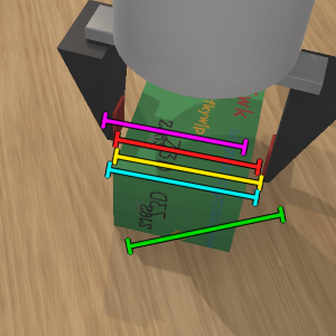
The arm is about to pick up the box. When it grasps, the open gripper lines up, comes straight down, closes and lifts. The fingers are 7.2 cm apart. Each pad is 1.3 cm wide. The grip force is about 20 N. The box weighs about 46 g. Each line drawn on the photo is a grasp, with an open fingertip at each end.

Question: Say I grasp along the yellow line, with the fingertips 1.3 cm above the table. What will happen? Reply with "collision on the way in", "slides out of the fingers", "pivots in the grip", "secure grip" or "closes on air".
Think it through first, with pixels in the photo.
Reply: Open fingertips: (115, 156) and (260, 183)
Way in: clear.
The fingers overlap it by 2.9 cm from their tips.
Width at the pads: 5.6 cm
Once gripped, the pads press on it head-on.
Weight: about 46 g
Center of mass: (191, 150), 0.6 cm horizontally from the middle of where it's gripped
The pads can hold that.
Answer: secure grip
